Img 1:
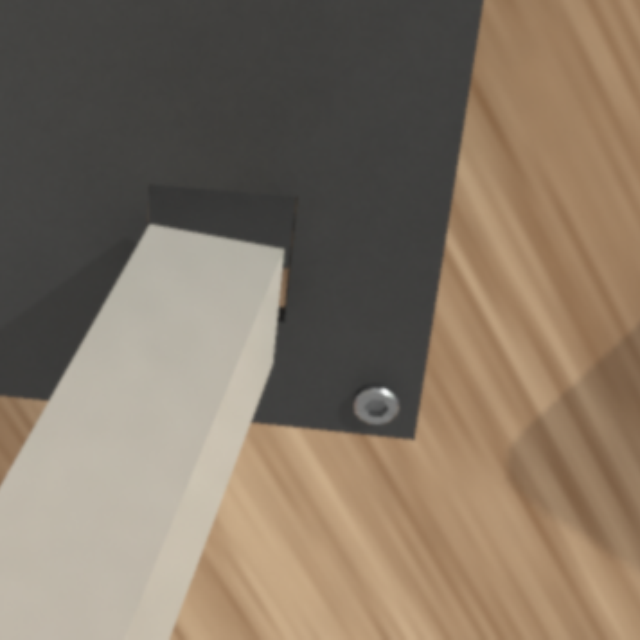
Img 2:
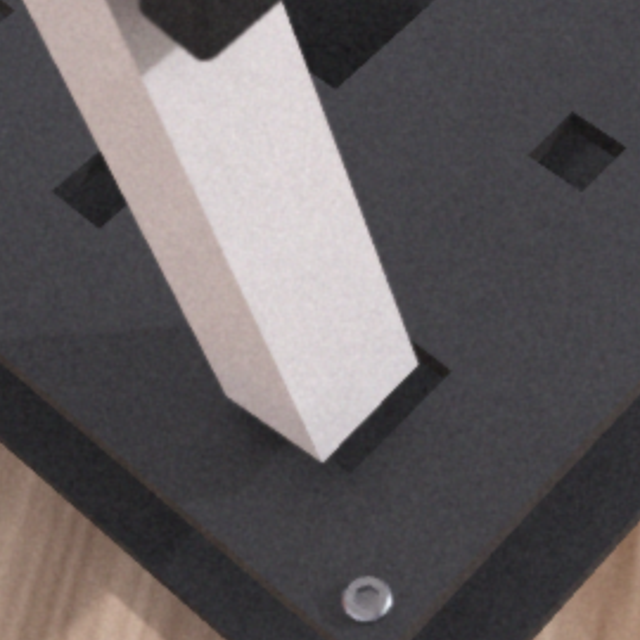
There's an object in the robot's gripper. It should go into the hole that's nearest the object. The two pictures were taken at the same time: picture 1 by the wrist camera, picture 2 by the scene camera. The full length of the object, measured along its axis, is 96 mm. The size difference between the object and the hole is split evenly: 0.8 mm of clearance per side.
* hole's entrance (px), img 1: (217, 254)
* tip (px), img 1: (211, 294)
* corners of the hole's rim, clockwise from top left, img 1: (148, 184), (298, 196), (284, 322), (141, 308)
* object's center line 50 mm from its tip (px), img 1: (88, 558)
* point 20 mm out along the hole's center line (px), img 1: (211, 343)
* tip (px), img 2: (321, 380)
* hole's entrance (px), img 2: (346, 378)
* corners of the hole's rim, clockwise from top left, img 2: (240, 386), (342, 288), (452, 371), (349, 474)
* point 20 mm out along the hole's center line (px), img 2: (330, 292)
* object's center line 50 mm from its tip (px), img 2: (192, 90)
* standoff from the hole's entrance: 4.0 mm
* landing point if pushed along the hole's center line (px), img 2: (324, 396)
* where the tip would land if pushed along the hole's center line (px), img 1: (212, 277)
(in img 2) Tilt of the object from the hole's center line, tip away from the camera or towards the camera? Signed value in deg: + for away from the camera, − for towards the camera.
-9
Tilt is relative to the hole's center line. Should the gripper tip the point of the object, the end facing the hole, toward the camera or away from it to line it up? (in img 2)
Away from it
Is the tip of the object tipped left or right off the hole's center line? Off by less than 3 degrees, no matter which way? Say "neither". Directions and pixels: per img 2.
right
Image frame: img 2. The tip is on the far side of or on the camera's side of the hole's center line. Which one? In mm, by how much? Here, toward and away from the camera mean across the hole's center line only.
camera's side, 1.8 mm
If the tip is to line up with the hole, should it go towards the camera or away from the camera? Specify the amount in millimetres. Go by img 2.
away, 1.8 mm
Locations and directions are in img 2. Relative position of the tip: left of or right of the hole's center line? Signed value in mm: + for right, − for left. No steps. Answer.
-2.9
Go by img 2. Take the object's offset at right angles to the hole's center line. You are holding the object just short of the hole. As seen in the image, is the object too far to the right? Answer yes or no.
No
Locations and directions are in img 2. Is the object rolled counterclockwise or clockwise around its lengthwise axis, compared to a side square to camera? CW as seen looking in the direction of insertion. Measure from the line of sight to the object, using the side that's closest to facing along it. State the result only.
counterclockwise
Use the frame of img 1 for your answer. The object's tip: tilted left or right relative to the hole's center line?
right
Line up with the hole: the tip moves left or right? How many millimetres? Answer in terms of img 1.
right, 0.4 mm
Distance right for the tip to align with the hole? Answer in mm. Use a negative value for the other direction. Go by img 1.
0.4
